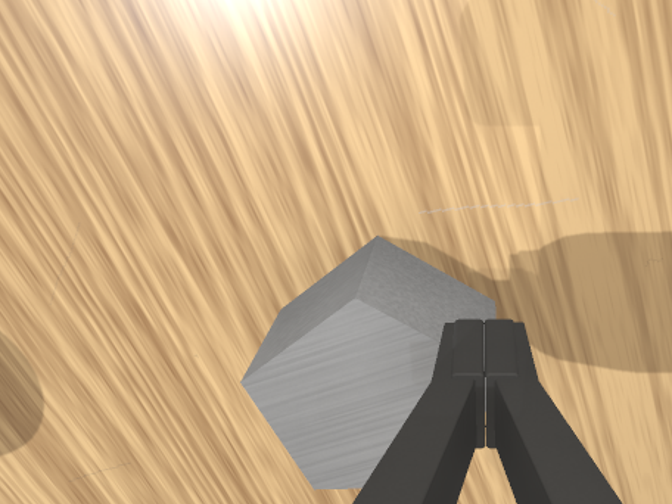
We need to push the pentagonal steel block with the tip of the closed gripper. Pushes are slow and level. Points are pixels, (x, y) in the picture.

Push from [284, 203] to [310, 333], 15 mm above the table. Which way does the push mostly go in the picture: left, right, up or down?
down

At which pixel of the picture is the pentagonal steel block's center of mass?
[382, 369]

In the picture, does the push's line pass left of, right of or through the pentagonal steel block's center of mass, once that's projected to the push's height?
Left of it

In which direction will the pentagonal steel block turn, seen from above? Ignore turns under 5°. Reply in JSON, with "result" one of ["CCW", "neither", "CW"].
{"result": "CCW"}
